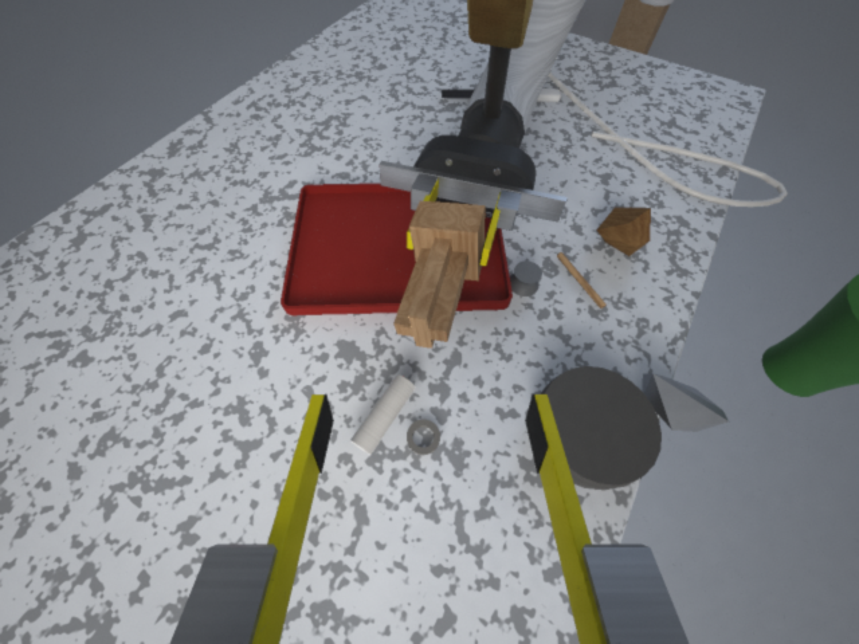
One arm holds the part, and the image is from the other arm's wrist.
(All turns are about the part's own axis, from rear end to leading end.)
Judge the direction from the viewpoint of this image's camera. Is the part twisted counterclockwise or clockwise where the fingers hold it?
counterclockwise
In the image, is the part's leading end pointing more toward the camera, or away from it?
toward
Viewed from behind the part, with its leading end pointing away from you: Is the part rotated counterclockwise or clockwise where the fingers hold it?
clockwise
